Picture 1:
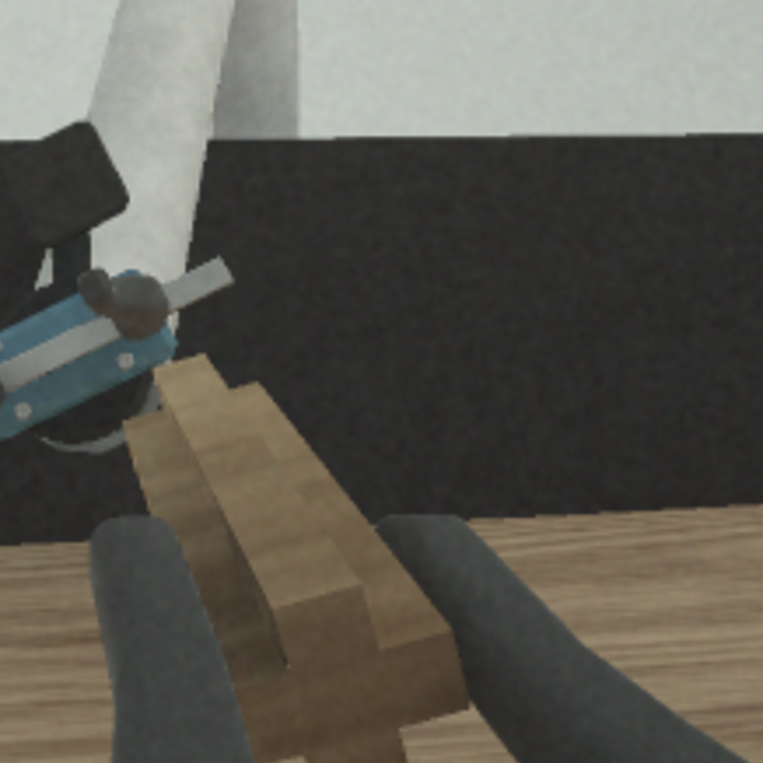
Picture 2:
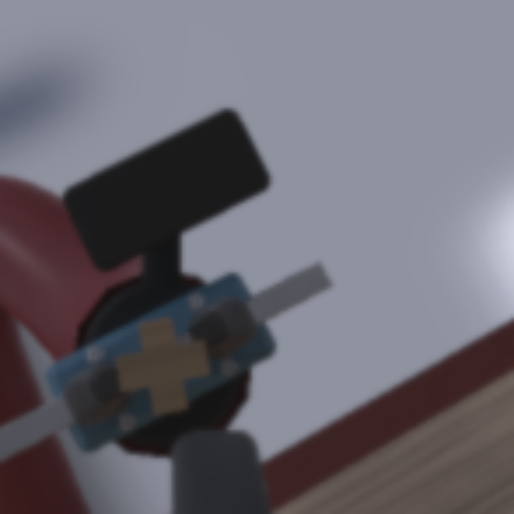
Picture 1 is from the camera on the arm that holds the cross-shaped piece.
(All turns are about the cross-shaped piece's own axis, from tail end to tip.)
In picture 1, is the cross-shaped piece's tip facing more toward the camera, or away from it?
away

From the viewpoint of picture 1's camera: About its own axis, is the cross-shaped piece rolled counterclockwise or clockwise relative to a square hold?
counterclockwise

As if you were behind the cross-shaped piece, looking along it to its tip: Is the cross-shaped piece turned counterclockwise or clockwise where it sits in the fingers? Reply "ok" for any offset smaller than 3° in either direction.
counterclockwise
